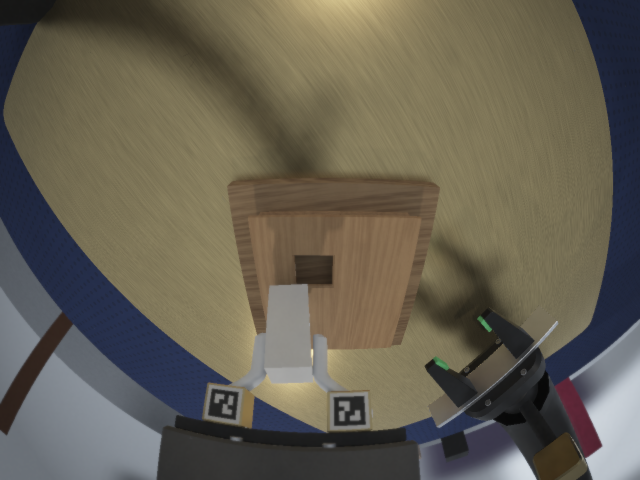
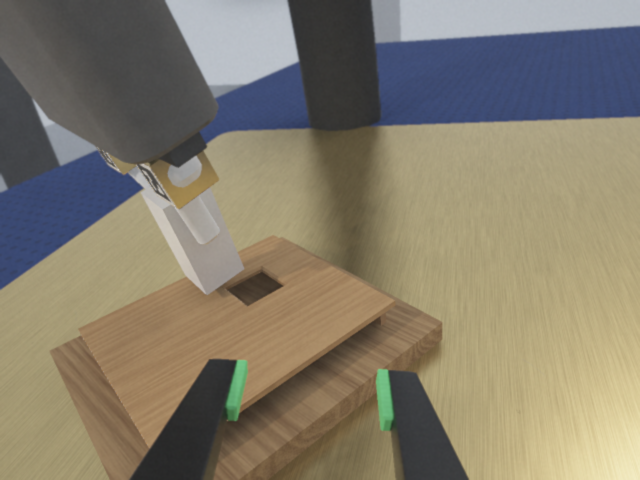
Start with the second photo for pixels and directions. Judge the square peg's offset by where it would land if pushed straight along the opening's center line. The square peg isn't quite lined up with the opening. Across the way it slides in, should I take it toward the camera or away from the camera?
toward

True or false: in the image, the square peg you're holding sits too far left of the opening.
True

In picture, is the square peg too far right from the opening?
No

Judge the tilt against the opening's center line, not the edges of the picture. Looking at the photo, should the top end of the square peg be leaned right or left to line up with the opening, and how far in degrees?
Right, 8°

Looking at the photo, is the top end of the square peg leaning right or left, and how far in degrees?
Left, 8°

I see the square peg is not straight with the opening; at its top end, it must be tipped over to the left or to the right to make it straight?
It must be tipped to the right.

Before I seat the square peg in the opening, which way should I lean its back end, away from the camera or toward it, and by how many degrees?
Away from the camera, by 8 degrees.
